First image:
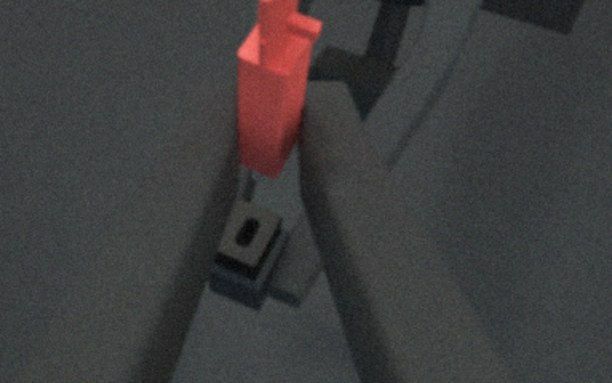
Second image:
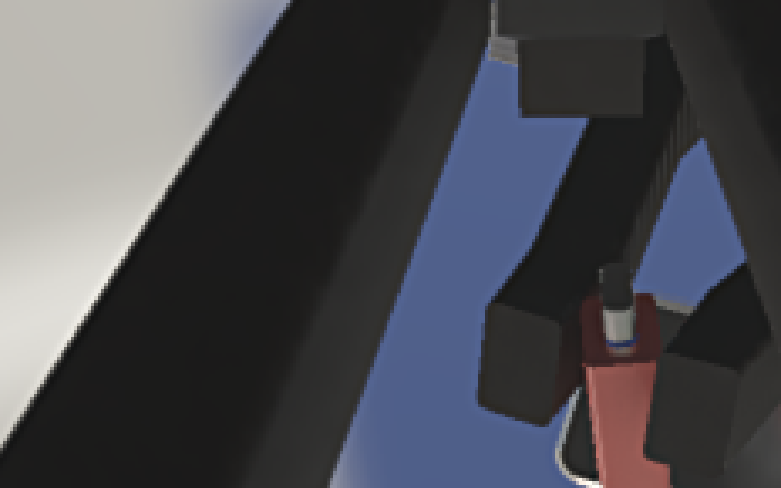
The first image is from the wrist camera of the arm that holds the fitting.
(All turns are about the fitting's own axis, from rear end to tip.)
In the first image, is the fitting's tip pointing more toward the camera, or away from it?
Away

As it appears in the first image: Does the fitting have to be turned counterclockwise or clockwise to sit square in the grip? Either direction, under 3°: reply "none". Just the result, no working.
Counterclockwise

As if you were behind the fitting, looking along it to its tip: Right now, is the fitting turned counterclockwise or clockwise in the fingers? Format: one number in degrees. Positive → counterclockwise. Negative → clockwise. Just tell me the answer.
-25.9

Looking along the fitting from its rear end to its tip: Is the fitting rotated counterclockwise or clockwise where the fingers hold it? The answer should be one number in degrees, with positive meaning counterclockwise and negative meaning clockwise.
-25.9
